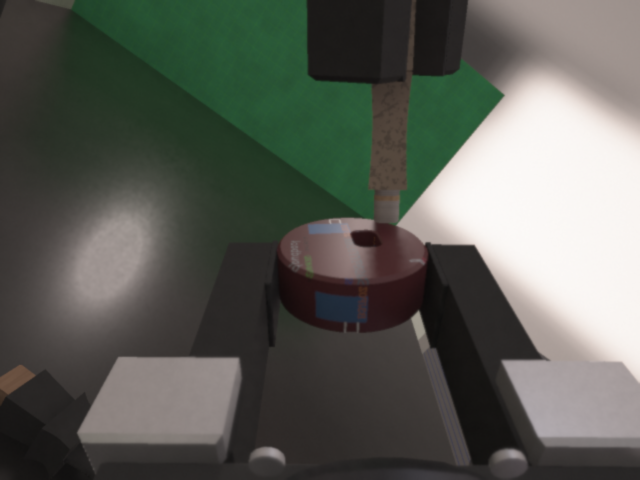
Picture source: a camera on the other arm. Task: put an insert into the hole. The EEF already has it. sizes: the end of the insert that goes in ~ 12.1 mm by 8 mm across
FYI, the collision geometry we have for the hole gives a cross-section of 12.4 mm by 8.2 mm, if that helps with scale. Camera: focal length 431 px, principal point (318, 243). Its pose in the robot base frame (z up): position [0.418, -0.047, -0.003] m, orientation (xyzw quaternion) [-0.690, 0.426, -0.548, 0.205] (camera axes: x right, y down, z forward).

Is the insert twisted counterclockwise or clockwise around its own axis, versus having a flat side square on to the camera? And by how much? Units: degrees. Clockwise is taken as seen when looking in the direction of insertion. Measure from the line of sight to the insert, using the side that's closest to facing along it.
Counterclockwise, 2 degrees
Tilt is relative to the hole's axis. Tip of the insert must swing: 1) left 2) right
1
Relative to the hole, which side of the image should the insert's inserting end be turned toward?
Left
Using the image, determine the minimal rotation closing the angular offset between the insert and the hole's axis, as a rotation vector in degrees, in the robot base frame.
[1, -8, 6]
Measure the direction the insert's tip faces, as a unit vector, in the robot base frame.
[-0.12, -0.59, -0.80]
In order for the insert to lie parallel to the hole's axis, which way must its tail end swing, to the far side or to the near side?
Near side
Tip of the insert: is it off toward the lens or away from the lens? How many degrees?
Toward the lens, 10°
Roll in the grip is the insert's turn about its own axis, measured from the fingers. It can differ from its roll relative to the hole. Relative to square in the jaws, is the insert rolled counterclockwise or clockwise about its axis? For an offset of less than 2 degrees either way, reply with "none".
Counterclockwise
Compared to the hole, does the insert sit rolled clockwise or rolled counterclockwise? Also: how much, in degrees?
Clockwise, 12 degrees
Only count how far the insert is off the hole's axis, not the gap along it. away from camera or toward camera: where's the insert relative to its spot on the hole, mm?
away from camera, 13 mm
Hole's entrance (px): (366, 238)
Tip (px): (385, 219)
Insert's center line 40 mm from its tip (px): (390, 91)
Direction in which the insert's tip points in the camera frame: [0.01, 0.97, 0.25]
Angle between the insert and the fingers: 10 degrees
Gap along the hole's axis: 1 mm
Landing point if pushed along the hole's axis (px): (385, 223)
